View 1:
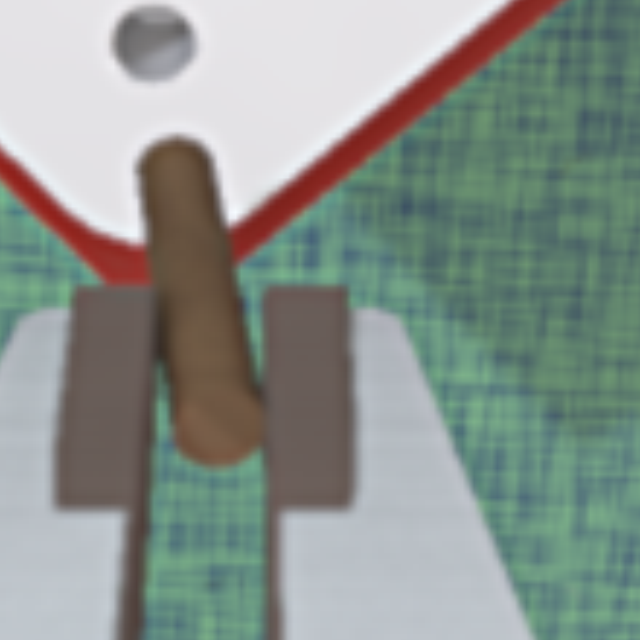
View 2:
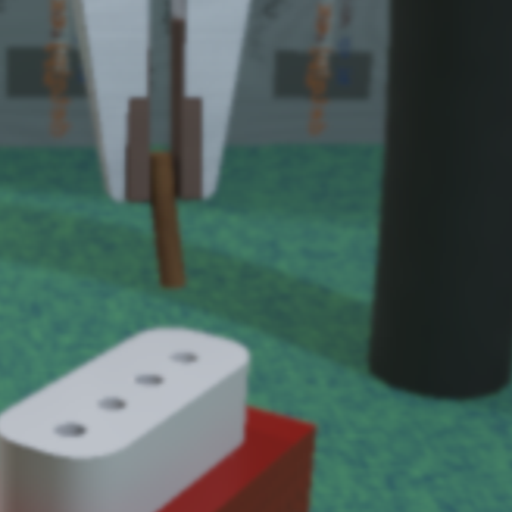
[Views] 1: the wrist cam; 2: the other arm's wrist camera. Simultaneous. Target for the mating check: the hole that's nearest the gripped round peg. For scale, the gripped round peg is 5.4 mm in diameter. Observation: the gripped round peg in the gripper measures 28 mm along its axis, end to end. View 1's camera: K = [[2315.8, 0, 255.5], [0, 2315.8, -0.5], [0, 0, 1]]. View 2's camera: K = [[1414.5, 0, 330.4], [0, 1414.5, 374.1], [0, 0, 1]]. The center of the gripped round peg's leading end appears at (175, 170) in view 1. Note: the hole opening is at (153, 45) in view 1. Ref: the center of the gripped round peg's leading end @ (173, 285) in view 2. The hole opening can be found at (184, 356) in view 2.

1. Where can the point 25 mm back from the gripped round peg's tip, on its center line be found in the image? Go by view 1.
(214, 398)
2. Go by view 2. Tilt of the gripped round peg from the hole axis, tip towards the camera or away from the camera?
towards
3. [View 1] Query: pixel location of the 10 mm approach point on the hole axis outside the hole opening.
(147, 98)
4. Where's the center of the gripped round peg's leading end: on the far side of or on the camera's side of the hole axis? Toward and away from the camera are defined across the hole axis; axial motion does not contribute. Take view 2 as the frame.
far side
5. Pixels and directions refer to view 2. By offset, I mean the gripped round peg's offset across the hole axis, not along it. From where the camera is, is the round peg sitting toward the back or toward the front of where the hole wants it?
back
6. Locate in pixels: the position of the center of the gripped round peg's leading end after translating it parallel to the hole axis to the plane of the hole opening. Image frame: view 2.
(170, 352)
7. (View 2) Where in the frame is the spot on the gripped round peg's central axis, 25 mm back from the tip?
(159, 167)
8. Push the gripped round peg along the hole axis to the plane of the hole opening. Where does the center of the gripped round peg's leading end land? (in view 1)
(182, 84)
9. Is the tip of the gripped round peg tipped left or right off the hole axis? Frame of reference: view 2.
right
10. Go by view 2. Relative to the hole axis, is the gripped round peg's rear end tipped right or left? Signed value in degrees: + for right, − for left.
-8.7
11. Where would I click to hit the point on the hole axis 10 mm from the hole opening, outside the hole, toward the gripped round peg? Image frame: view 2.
(186, 313)
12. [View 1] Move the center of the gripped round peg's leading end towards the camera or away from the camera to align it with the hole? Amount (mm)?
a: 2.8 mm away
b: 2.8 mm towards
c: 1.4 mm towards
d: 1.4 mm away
b
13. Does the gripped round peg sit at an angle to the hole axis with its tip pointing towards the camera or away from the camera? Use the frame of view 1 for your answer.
towards
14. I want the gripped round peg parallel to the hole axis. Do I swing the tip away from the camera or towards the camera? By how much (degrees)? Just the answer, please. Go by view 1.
away, 6.4°
